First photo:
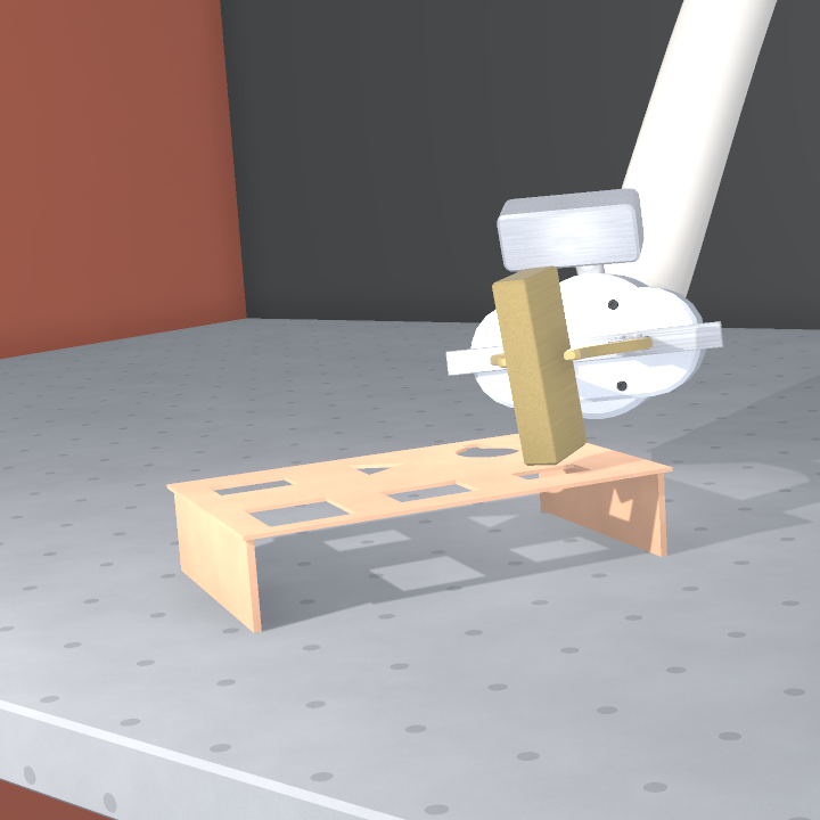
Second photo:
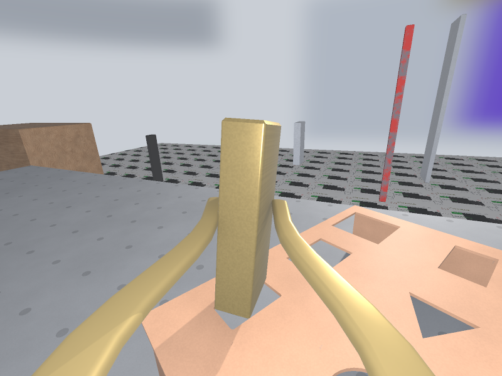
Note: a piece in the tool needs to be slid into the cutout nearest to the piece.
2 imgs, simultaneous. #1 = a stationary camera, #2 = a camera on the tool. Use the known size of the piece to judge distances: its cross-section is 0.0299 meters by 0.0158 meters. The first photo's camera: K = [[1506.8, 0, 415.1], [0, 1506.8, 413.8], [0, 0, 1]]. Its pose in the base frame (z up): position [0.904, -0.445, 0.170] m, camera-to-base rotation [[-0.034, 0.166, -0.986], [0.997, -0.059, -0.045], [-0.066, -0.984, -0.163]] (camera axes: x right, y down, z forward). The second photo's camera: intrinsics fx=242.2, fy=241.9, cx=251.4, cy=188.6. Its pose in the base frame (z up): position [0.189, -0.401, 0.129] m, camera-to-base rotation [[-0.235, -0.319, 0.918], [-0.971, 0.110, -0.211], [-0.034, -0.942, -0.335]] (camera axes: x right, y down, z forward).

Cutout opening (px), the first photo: (550, 471)
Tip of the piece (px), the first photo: (556, 455)
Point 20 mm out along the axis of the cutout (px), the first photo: (548, 425)
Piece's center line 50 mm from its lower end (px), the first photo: (536, 340)
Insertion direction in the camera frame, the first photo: [0.07, 0.98, 0.16]
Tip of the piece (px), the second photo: (242, 293)
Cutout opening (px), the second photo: (248, 301)
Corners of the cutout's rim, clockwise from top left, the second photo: (212, 307), (261, 278), (282, 295), (232, 330)
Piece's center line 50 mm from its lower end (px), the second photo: (250, 190)
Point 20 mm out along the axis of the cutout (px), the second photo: (246, 267)
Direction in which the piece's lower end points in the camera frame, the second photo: [-0.07, 0.96, 0.25]
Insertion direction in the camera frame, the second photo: [0.03, 0.94, 0.34]
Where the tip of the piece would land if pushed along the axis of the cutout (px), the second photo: (243, 304)
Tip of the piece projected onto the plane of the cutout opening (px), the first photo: (557, 470)

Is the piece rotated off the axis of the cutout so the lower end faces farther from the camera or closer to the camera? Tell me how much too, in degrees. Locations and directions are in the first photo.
Farther, 4°

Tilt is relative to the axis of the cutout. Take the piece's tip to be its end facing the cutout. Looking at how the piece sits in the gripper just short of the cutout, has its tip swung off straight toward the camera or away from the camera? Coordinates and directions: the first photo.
Its tip has swung 4° away from the camera.

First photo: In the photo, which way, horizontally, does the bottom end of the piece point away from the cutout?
Right

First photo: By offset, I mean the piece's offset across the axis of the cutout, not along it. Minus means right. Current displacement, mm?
-2.7 mm

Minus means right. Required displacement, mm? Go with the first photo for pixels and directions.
2.7 mm

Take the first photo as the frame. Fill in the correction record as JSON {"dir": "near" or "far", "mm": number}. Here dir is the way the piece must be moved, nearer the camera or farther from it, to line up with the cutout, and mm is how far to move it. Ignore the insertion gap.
{"dir": "near", "mm": 1.5}

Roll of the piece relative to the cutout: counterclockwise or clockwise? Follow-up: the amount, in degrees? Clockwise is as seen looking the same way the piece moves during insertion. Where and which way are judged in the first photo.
Counterclockwise, 34°

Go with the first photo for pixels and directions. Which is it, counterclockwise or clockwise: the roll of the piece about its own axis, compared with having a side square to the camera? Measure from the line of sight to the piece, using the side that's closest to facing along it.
Clockwise

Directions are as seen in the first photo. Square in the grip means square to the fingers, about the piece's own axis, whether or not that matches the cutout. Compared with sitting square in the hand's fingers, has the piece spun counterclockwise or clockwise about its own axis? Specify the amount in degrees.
Clockwise, 17°

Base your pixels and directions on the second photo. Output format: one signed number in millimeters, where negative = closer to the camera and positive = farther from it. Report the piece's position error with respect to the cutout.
-1.8

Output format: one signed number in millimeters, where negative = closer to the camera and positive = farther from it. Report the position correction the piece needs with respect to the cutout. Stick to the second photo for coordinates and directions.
1.8

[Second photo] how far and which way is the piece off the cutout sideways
2.5 mm left

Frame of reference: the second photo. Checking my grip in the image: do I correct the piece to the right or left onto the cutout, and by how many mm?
Right, 2.5 mm
